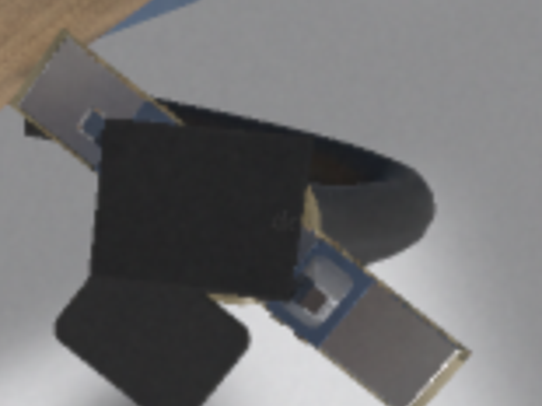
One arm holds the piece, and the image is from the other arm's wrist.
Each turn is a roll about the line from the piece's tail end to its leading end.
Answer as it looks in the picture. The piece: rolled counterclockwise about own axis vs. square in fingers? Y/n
yes

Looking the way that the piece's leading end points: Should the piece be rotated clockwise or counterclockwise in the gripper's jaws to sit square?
counterclockwise

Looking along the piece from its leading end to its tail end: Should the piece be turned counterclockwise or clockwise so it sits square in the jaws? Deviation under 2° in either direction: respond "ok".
clockwise

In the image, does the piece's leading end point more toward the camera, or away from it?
toward

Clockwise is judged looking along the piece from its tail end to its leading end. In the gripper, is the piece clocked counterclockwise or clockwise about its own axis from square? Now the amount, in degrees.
clockwise, 31.8°
